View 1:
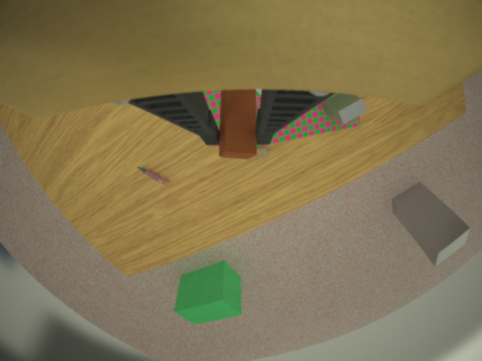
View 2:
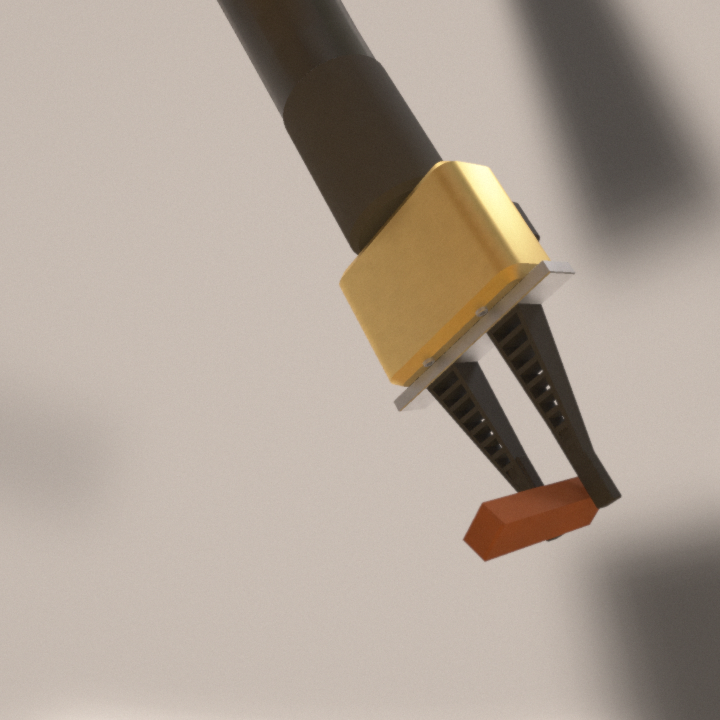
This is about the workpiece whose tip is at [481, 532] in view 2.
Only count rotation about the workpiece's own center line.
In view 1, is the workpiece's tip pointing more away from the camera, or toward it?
away
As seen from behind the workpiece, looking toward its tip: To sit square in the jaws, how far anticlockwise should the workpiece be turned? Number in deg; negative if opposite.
22
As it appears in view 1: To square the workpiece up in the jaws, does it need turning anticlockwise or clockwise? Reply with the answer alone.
anticlockwise
